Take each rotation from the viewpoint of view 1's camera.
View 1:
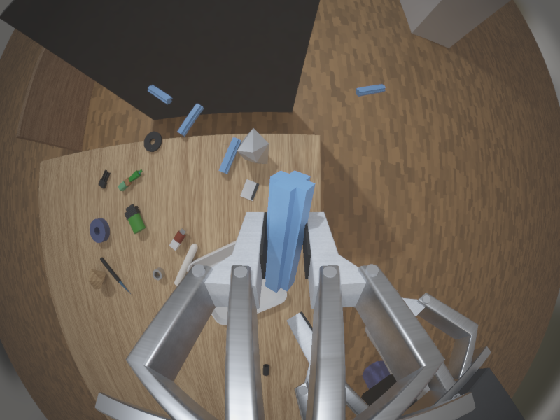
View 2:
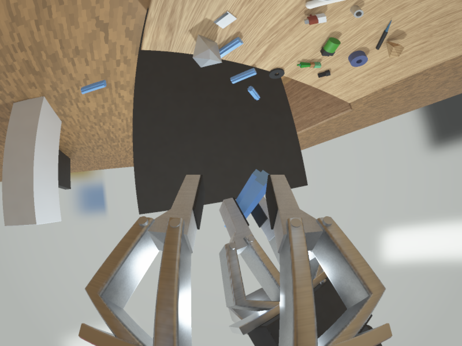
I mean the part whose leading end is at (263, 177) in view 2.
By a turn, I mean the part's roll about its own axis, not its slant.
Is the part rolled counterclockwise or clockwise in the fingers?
Clockwise
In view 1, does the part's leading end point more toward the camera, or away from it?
Away
